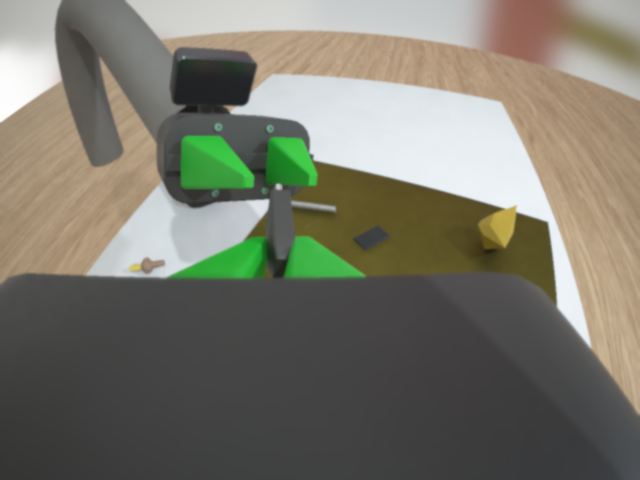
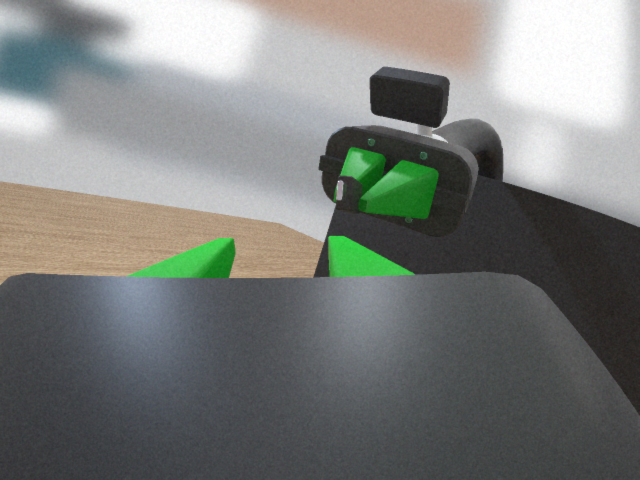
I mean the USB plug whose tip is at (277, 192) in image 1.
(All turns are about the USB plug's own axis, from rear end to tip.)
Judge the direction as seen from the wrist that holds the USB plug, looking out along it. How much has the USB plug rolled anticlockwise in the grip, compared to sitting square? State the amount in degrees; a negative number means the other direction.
-13

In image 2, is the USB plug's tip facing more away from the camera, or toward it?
Toward

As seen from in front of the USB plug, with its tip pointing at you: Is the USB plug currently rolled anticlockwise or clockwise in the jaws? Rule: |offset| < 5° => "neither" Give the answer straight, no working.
Anticlockwise
